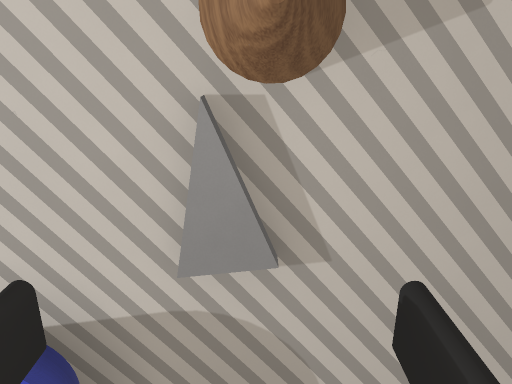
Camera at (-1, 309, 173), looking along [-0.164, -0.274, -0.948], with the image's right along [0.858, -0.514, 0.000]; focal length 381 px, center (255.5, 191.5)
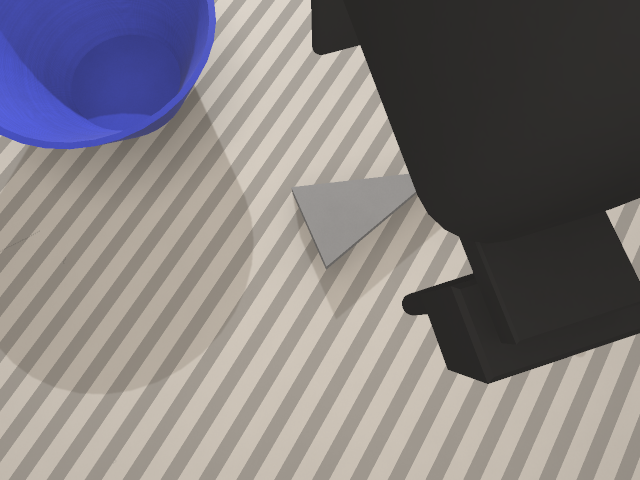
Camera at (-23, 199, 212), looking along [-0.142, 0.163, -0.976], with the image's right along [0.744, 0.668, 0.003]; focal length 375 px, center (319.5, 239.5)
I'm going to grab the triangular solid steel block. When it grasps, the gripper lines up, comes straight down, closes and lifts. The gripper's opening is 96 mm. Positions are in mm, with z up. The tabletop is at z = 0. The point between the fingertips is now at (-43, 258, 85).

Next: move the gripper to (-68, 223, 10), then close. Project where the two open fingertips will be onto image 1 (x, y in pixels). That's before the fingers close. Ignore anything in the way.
(133, 292) and (326, 292)

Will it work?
No

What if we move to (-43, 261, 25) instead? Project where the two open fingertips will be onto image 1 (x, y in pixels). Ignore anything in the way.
(115, 221) and (342, 222)

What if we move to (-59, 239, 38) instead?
(106, 293) and (340, 293)
